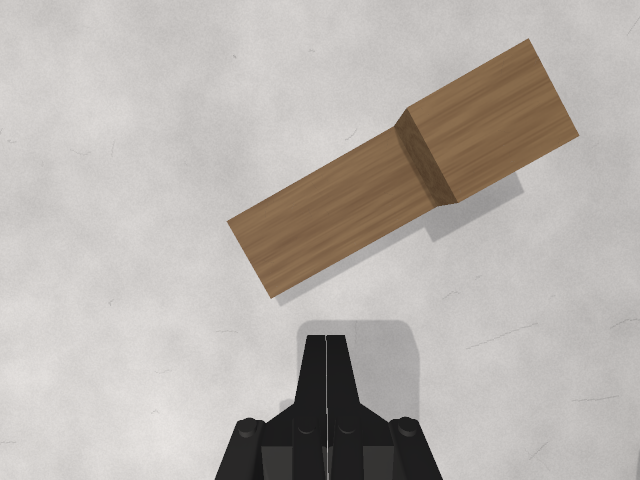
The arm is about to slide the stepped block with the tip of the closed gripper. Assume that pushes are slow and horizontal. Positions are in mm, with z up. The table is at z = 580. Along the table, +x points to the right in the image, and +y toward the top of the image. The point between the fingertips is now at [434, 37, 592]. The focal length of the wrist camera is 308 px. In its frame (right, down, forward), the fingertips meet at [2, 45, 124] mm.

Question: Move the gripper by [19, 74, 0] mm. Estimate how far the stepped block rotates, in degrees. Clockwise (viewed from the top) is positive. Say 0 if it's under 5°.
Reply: 32

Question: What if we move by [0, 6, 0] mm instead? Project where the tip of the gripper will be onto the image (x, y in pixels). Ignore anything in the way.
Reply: [326, 337]
